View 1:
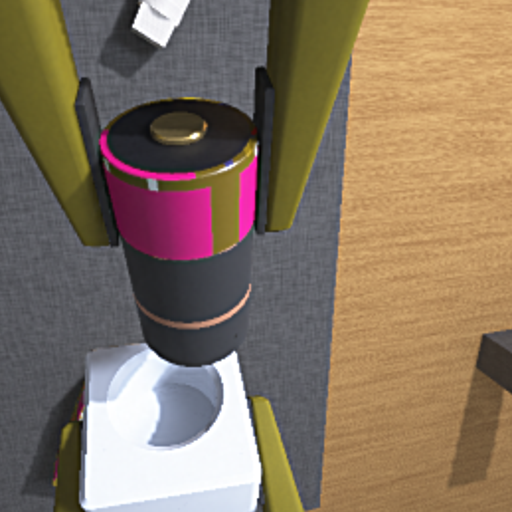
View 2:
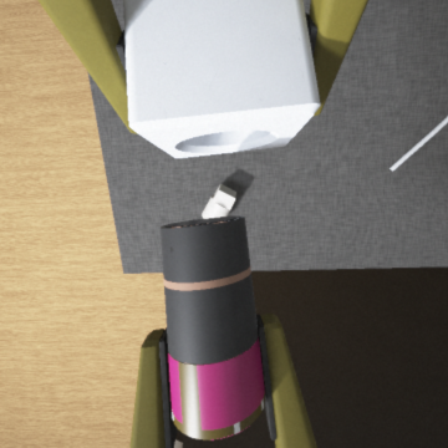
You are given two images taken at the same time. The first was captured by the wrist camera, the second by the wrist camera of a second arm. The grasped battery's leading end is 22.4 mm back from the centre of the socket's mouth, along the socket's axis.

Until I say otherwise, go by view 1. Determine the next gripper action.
Shift the grasped battery 10.1 mm left and 4.9 mm to the near side. Then push it straight in.
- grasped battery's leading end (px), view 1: (195, 322)
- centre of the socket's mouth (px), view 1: (165, 393)
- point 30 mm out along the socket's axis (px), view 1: (151, 325)
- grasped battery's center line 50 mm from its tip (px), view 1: (178, 132)
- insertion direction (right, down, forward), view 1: [0.02, 0.68, 0.73]
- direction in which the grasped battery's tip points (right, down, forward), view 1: [0.02, 0.68, 0.73]
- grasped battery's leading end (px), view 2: (203, 220)
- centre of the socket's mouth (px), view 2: (227, 143)
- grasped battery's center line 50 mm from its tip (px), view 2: (219, 402)
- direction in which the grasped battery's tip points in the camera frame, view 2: [-0.11, -0.98, 0.17]
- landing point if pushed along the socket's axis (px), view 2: (197, 149)
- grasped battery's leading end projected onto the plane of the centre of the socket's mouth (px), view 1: (199, 372)
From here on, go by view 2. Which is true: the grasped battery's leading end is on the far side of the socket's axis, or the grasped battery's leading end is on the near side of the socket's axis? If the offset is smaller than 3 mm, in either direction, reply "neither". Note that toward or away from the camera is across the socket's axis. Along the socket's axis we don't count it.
far side
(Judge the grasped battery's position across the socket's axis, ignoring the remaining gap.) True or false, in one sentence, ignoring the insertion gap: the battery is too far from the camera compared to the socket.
True, it is too far from the camera.
